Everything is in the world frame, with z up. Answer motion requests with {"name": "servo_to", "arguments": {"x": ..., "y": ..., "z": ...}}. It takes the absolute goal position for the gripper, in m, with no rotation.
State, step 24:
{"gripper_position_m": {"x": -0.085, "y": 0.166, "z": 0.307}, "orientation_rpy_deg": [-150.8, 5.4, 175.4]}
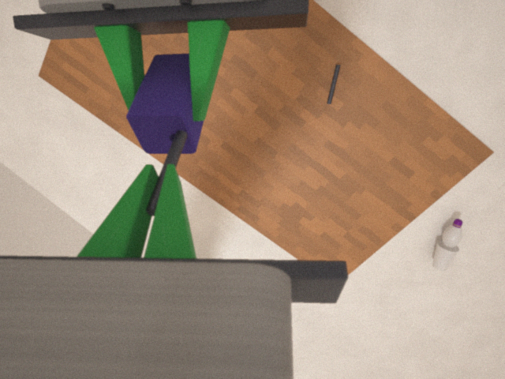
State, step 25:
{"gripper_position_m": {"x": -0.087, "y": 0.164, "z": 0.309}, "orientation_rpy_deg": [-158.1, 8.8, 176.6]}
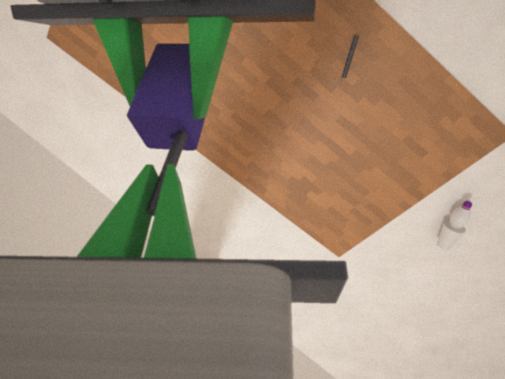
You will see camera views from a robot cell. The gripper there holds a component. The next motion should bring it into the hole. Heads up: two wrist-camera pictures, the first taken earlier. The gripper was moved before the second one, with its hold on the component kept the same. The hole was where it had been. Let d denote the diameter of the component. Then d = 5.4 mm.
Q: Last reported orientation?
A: [-158.1, 8.8, 176.6]
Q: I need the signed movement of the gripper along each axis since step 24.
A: {"x": -0.002, "y": -0.002, "z": 0.002}
